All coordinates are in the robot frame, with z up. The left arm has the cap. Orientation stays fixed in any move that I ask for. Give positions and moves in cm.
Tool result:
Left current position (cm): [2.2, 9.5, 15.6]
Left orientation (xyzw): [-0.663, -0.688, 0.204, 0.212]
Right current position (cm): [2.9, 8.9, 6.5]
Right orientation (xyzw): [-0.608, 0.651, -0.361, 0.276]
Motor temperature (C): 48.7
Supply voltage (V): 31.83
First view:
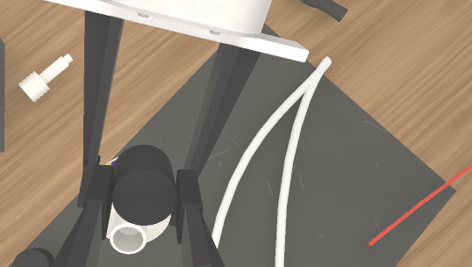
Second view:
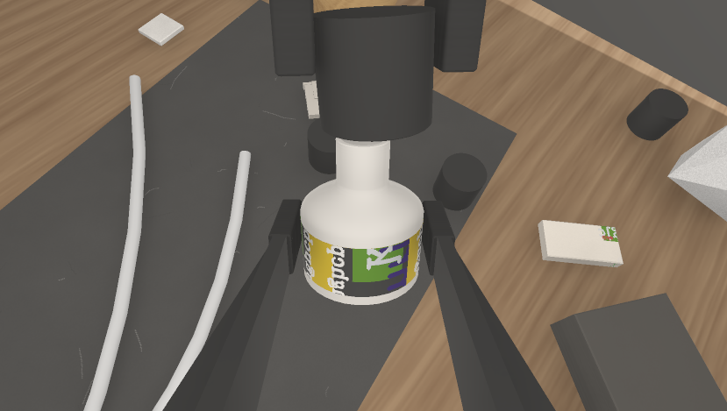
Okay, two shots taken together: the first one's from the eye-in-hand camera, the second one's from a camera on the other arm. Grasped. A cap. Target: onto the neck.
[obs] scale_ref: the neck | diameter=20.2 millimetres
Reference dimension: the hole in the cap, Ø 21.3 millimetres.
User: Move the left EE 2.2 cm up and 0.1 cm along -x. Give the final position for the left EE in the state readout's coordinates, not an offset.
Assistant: [2.1, 9.5, 17.8]
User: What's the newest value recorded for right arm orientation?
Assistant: [-0.608, 0.651, -0.361, 0.276]
